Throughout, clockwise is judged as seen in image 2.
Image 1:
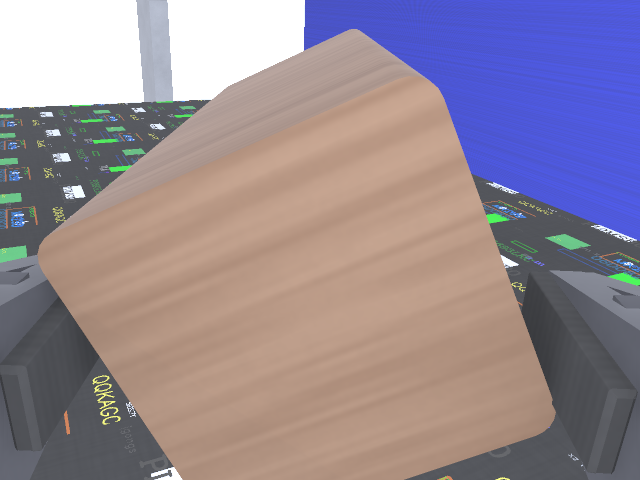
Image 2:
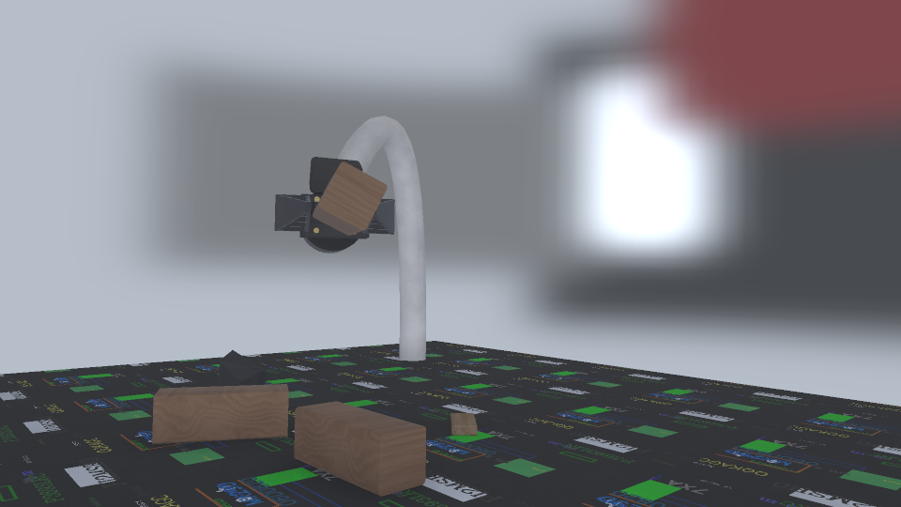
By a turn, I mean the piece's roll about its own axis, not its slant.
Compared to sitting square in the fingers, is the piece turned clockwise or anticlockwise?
Clockwise
